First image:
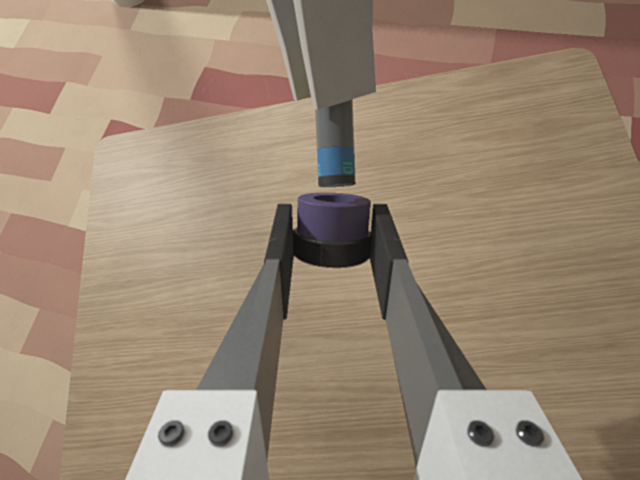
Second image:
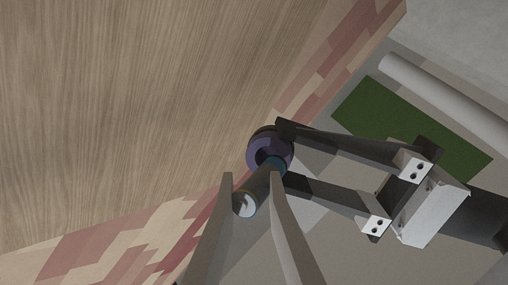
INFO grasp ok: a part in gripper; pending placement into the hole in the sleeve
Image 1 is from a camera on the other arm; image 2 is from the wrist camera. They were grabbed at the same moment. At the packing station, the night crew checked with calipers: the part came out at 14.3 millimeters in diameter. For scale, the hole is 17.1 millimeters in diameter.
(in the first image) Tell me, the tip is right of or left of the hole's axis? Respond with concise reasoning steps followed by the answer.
Tip at [337, 186], hole at [334, 198]
Gap along the axis ≈ 5.9 mm
Pushed straight in, it lands at [336, 201]
Its miss has a component of 2.1 px right
Scale that way ≈ 2.53 px/mm
Offset = 2.1 / 2.53 = 0.8 mm
=> Right
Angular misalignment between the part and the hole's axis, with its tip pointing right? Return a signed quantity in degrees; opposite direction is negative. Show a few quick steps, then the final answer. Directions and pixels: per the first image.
Tip at [337, 186]
20 mm back along its center line: [334, 132]
If it were straight, that would be at [340, 131]
The difference has a component of 5.1 px left
At about 2.7 px/mm, that's 5.1 / 2.7 = 1.9 mm
Its tail end leans asin(1.9 / 20) = 5° that way, so its tip points right
=> 5
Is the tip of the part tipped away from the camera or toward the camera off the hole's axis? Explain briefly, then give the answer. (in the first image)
If it were straight, the part would be seen about 82° from end-on
It's seen about 93° from end-on
Its tail end leans 93 - 82 = 11° away from the camera, so its tip points toward the camera
=> Toward
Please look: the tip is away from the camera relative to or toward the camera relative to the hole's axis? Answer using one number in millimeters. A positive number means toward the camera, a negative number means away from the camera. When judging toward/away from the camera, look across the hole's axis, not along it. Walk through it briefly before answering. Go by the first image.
The first image: tip at [337, 186], hole at [334, 198]
The second image: tip at [276, 165], hole at [267, 158]
Let g be the gap along the axis, d the offset away from the first image's camera, and s the offset to the right in the first image
s ≈ 0.8 mm
In the first image it looks 4.7 mm out along the axis: 0.98 g + 0.18 d = 4.7
In the second image it looks 6.3 mm across the axis (right is positive): -0.99 d + 0.14 s = 6.3
Solving: g = 5.9 mm, d = -6.3 mm
=> 6.3
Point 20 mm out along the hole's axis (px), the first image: [336, 147]
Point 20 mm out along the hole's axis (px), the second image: [263, 171]
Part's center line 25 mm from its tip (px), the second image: [262, 182]
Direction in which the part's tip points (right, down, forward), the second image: [0.38, -0.30, 0.88]
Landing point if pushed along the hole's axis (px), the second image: [277, 161]
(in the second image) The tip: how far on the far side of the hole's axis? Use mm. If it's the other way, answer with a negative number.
0.3
